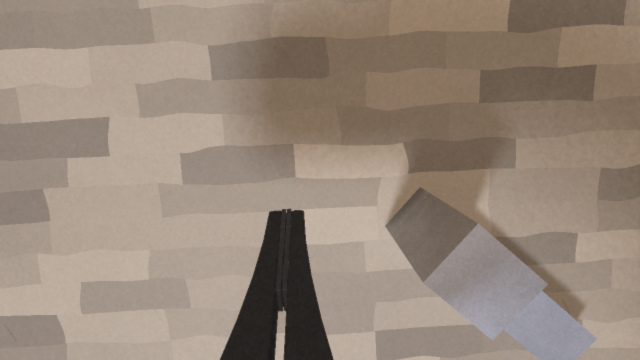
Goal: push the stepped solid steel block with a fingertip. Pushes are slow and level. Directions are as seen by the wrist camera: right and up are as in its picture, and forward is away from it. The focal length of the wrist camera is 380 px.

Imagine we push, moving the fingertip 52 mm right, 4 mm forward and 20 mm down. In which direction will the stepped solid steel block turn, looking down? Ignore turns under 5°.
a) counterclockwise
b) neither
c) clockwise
b

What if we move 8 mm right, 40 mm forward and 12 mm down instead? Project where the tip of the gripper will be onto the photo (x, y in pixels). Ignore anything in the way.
[312, 237]

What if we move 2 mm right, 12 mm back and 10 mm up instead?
[289, 190]
